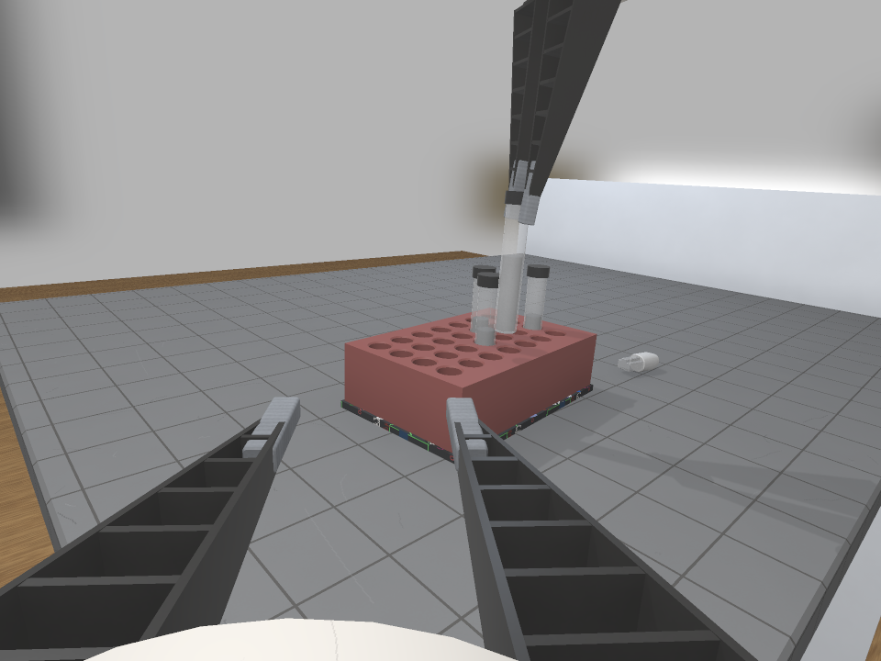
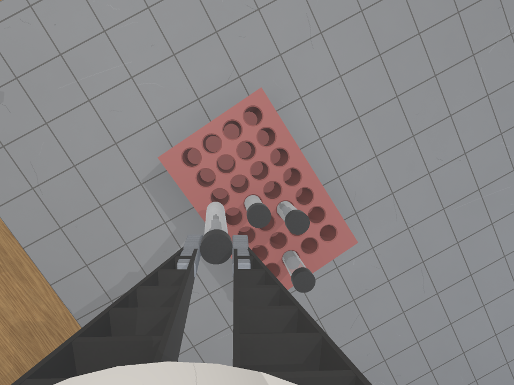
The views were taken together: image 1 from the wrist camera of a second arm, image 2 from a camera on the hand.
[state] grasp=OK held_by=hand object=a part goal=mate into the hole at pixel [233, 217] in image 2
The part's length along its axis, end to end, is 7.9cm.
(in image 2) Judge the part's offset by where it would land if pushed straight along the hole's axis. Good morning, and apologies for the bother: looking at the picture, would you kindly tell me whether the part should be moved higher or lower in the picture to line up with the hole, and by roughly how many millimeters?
Lower, by 9.3 mm
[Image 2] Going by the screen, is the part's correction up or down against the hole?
The correction is down on the screen.
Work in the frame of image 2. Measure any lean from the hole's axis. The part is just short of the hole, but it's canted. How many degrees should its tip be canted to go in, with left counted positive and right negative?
-2°
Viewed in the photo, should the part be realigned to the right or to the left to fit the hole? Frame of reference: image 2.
Right
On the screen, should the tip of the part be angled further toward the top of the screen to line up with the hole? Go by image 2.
No
